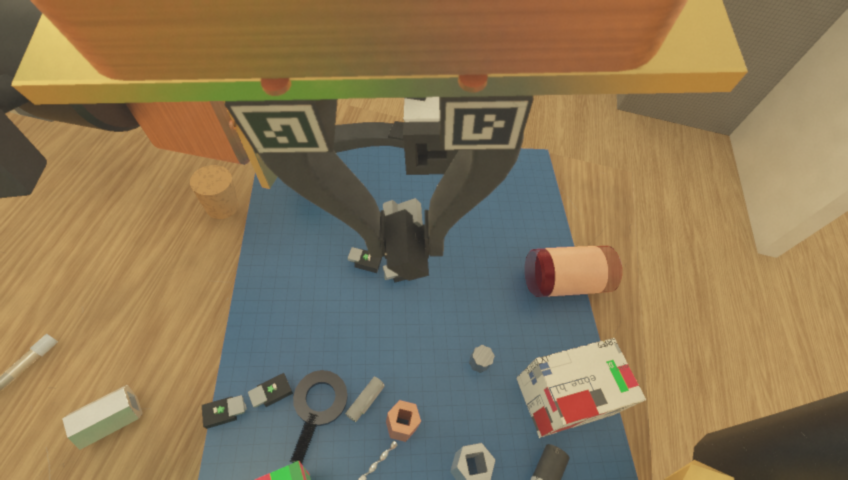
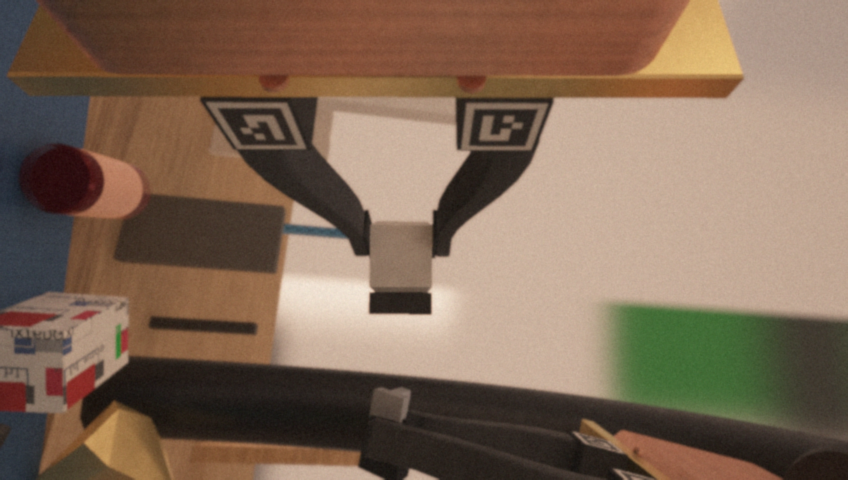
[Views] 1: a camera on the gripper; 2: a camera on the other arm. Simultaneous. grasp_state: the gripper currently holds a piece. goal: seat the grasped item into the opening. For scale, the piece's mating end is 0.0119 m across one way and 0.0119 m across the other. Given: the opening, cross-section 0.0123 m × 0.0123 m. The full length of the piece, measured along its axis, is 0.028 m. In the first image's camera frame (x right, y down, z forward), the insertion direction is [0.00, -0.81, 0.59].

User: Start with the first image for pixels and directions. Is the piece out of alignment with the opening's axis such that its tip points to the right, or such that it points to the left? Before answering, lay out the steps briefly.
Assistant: Tip at (404, 204)
20 mm back along its center line: (407, 252)
If it were straight, that would be at (403, 247)
The difference has a component of 4.1 px to the right
At about 2.8 px/mm, that's 4.1 / 2.8 = 1.5 mm
Its rear end leans asin(1.5 / 20) = 4° that way, so its tip points to the left
So: Left
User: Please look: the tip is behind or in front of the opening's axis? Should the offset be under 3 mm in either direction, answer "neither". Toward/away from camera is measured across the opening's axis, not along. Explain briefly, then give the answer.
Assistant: The first image: tip at (404, 204), opening at (431, 155)
The second image: tip at (397, 391), opening at (401, 313)
Let g be the gap along the axis, d the offset away from the first image's camera, and s the offset to the right in the first image
s ≈ -10.4 mm
In the first image it looks 18.3 mm out along the axis: 0.68 g + 0.73 d + 0.03 s = 18.3
In the second image it looks 26.5 mm out along the axis: 1.0 g - 0.03 s = 26.5
Solving: g = 26.2 mm, d = 1.1 mm
So: neither
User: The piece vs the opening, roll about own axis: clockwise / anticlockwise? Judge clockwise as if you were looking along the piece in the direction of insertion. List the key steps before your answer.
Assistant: Across its tip, its midline runs from (392, 209) to (417, 200)
Matched to the opening, that would run from (389, 205) to (419, 203)
So it's rolled about 27° anticlockwise
So: Anticlockwise
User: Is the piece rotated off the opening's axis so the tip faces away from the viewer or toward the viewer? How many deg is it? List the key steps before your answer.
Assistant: Tip at (404, 204)
20 mm back along its center line: (407, 252)
If it were straight, that would be at (403, 247)
The difference has a component of 5.5 px away from the viewer
At about 1.61 px/mm, that's 5.5 / 1.61 = 3.4 mm
Its rear end leans asin(3.4 / 20) = 10° that way, so its tip points toward the viewer
So: 10° toward
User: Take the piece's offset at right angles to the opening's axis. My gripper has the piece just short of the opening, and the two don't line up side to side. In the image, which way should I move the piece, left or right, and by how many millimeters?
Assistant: Right, 10.4 mm
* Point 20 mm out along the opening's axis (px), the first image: (432, 191)
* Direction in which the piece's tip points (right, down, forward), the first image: [-0.07, -0.89, 0.44]
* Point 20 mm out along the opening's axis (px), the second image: (401, 368)
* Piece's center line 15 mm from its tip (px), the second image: (389, 434)
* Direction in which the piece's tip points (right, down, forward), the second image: [0.18, -0.98, 0.06]
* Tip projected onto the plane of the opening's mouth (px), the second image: (398, 314)
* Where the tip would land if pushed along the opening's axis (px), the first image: (406, 156)
